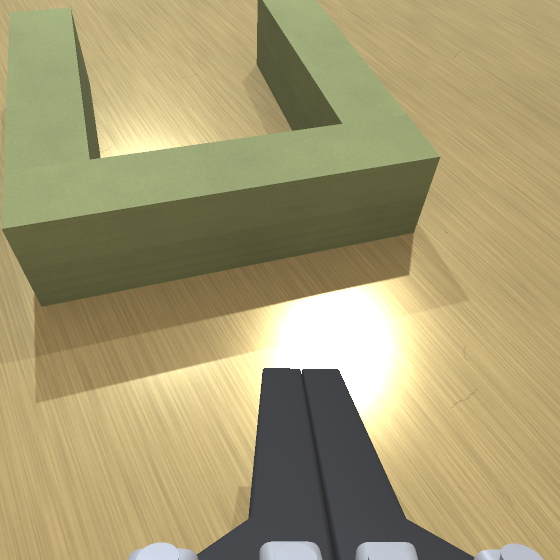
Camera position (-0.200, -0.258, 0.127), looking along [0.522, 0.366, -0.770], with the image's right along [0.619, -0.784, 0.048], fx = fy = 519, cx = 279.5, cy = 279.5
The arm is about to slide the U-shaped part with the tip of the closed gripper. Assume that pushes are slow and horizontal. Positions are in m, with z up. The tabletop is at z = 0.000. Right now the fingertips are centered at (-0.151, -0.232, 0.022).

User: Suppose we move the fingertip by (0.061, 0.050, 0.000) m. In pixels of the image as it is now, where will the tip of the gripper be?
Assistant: (290, 167)

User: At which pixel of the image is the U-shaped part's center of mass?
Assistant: (207, 135)

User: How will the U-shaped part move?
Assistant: It slides, and turns counterclockwise by about 10° (seen from above).

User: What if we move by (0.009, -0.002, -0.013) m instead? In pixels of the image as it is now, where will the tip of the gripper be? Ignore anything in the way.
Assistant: (323, 396)
